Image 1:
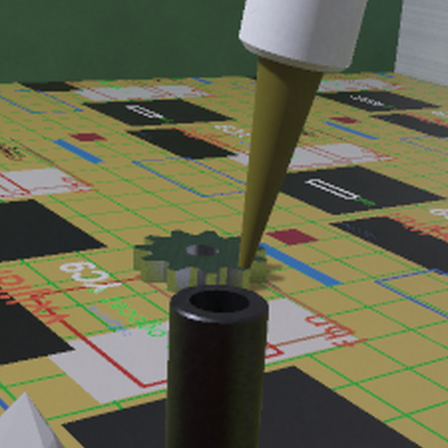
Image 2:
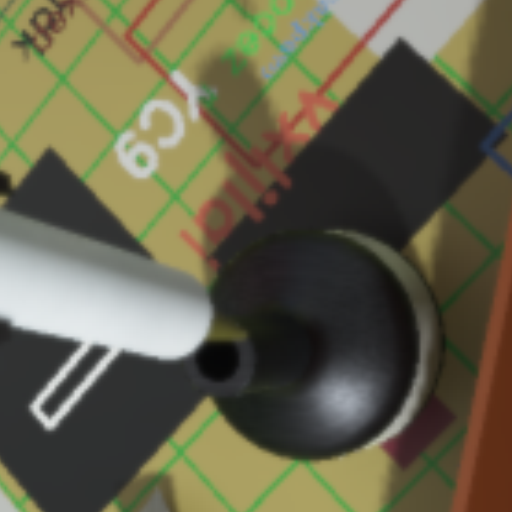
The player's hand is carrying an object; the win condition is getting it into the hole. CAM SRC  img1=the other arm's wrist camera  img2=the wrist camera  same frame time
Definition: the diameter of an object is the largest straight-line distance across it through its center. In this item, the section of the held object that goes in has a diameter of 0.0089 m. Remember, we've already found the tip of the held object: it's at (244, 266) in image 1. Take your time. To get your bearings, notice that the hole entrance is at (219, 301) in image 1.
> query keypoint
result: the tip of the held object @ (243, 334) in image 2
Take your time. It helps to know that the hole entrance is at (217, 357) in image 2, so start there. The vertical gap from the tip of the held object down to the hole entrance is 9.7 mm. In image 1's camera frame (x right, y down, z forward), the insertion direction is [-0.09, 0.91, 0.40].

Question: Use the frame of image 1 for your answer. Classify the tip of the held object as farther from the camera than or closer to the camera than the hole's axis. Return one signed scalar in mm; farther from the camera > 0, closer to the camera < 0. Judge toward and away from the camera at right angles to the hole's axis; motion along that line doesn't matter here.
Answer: -10.3
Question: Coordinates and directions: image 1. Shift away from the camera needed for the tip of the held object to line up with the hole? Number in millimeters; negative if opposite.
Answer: 10.3
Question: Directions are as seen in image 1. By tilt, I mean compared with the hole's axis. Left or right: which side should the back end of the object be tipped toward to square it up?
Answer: Left
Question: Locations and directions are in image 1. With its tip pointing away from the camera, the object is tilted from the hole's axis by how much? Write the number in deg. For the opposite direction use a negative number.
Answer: 1
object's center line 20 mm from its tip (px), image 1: (276, 128)
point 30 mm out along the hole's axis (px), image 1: (230, 105)
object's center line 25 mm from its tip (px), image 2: (184, 317)
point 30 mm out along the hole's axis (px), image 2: (147, 368)
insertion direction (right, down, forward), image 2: [0.48, 0.00, 0.87]
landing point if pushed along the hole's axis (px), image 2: (263, 331)
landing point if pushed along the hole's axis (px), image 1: (240, 329)
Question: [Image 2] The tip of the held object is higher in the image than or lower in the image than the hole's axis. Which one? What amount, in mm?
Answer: 3.7 mm higher
